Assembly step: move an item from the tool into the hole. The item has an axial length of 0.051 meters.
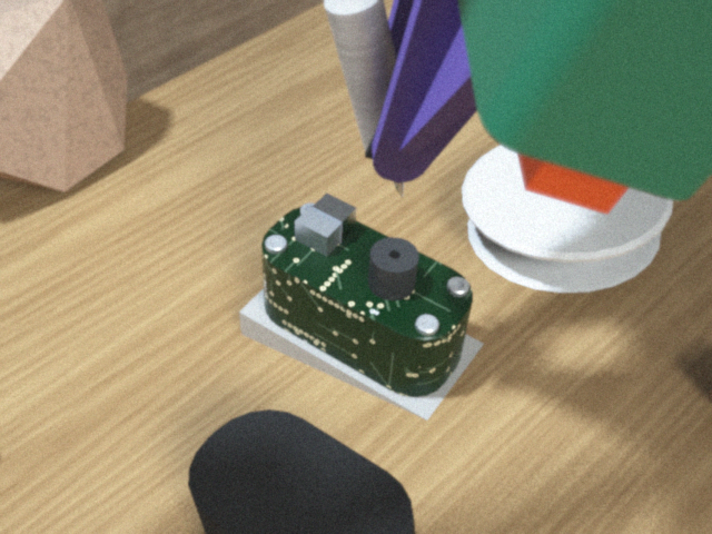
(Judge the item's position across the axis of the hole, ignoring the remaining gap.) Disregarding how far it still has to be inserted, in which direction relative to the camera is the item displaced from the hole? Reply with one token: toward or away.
toward
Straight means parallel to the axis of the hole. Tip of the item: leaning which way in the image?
Right
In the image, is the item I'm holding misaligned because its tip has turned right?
Yes
